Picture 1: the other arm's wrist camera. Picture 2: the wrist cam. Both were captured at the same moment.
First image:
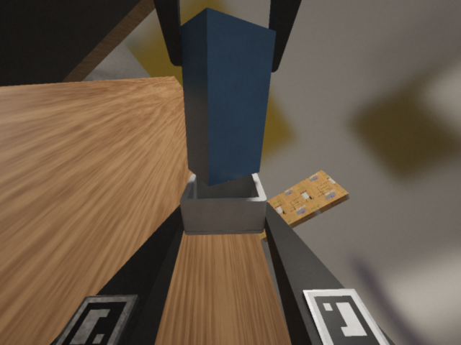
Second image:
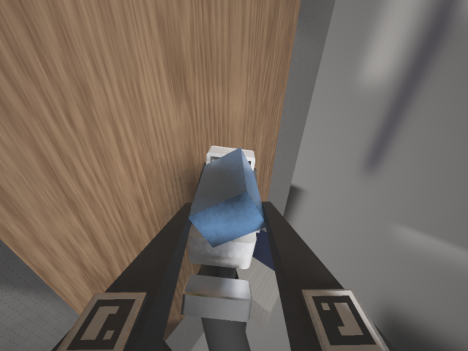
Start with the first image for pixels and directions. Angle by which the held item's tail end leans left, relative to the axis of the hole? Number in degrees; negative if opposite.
-3.1

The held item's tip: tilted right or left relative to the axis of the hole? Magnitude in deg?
3.1° left

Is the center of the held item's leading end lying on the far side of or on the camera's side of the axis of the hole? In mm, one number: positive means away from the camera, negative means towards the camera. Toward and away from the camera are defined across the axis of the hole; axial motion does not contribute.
7.9

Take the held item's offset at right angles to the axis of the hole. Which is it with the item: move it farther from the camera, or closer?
Move it closer to the camera, 7.9 mm.

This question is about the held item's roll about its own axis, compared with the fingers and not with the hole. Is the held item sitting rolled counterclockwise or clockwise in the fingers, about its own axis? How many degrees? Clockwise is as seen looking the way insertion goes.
27.3° counterclockwise

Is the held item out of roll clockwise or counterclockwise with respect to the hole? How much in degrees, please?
34.3° counterclockwise

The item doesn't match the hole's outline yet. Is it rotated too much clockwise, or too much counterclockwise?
It's rotated too much counterclockwise.
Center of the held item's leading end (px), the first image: [223, 170]
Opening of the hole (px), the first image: [223, 185]
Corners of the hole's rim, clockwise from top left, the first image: [195, 175], [252, 174], [259, 197], [186, 198]
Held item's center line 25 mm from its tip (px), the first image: [224, 133]
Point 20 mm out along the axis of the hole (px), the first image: [222, 155]
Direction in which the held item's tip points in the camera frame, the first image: [-0.04, 0.91, 0.41]
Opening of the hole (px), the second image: [229, 172]
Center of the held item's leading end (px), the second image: [229, 168]
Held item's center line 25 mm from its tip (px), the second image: [229, 180]
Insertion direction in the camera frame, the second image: [0.04, -0.44, 0.90]
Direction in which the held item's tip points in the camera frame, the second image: [-0.01, -0.45, 0.89]
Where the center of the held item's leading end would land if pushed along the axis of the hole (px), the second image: [230, 165]
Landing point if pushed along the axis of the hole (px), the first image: [223, 179]
